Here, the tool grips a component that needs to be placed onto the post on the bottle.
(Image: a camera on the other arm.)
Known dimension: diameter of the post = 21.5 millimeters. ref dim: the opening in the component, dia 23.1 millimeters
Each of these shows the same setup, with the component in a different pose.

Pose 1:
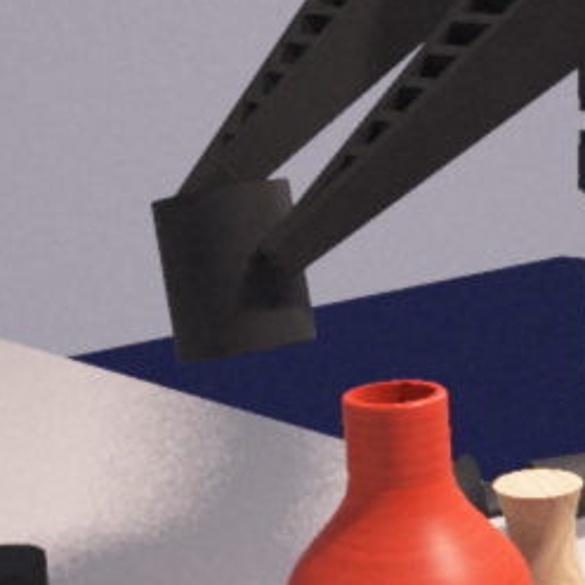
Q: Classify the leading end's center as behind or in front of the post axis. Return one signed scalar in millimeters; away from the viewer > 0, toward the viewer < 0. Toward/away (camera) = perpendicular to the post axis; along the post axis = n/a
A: -12

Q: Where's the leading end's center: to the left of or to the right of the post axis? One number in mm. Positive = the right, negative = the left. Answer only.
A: -29
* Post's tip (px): (393, 393)
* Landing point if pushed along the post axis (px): (253, 420)
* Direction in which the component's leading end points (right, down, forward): [0.18, 0.98, -0.08]

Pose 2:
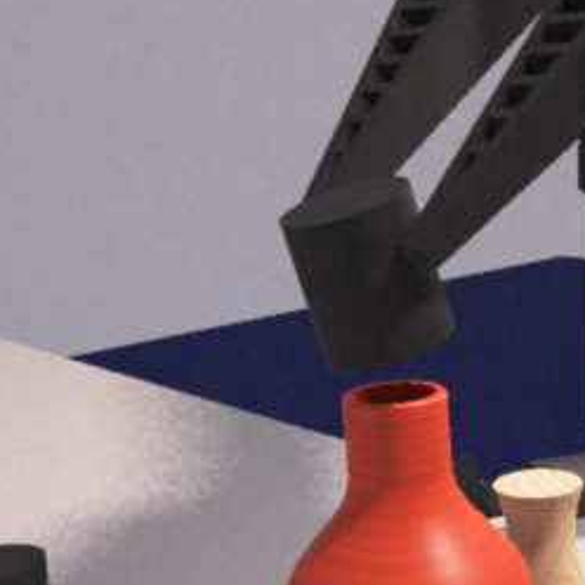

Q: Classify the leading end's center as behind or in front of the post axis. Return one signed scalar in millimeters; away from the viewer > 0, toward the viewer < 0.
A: 0

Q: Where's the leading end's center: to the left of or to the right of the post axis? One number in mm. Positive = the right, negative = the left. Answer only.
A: 0
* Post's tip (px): (393, 393)
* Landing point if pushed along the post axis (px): (393, 393)
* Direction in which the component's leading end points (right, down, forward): [0.30, 0.94, 0.19]

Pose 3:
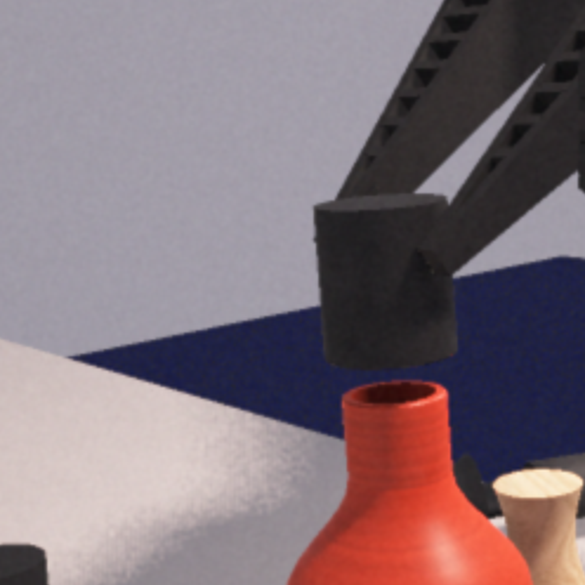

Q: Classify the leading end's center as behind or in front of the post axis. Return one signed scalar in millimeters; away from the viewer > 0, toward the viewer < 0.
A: 0

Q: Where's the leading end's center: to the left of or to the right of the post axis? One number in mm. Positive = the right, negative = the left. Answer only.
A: 0
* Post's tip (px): (393, 393)
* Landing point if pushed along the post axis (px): (393, 393)
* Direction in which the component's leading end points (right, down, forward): [0.07, 1.00, 0.06]

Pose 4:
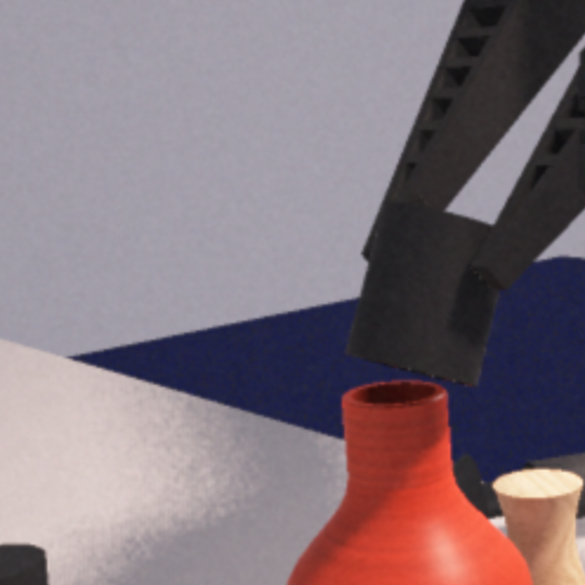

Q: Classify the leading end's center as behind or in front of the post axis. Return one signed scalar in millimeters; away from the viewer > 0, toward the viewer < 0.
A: -4

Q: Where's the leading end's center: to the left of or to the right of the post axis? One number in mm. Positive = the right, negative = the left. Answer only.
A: +4
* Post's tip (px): (393, 393)
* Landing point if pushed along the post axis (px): (412, 396)
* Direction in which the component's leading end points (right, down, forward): [-0.25, 0.95, -0.17]

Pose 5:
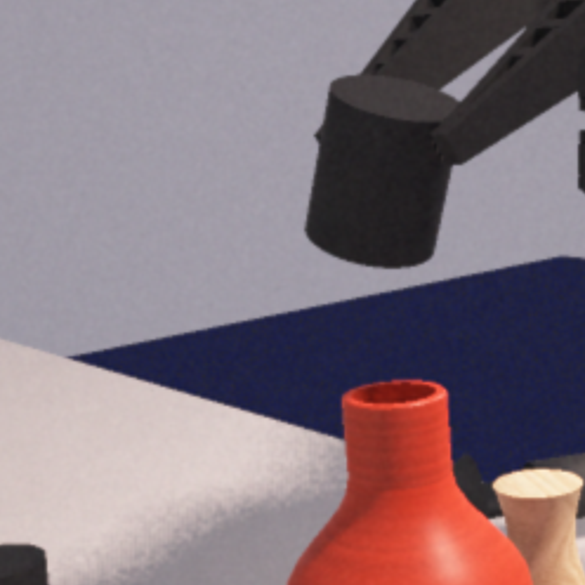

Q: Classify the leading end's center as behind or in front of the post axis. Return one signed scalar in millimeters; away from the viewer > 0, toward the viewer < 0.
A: +5

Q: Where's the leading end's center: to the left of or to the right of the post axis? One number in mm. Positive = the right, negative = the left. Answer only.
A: -3
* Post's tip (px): (393, 393)
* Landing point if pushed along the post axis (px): (380, 388)
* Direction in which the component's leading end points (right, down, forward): [-0.18, 0.93, 0.32]

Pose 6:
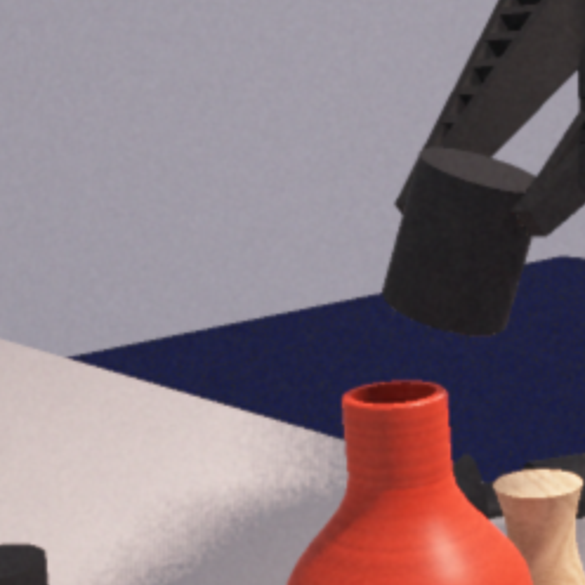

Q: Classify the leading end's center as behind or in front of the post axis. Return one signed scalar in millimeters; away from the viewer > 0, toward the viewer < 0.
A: +11

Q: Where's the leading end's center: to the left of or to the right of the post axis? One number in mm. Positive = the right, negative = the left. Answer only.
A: +12
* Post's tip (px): (393, 393)
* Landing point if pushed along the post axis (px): (448, 376)
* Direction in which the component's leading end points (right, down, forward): [-0.25, 0.94, 0.21]

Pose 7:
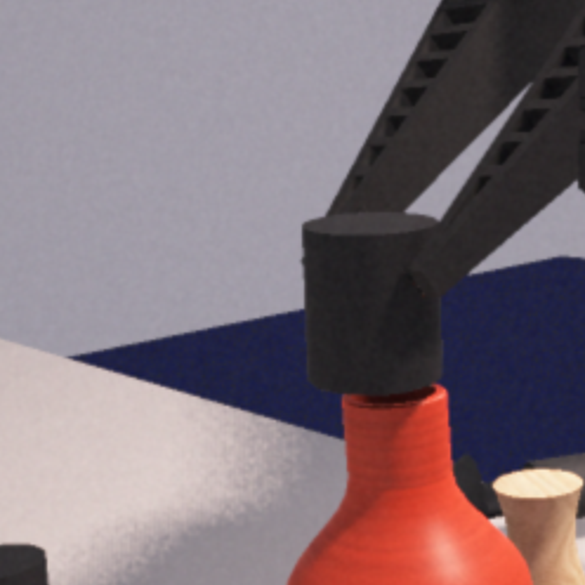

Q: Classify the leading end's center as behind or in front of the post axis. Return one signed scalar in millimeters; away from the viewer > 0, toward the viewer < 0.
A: -3

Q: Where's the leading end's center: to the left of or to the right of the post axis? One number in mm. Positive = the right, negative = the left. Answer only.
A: -4
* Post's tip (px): (393, 393)
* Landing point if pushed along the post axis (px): (376, 398)
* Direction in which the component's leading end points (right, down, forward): [0.03, 0.99, 0.10]
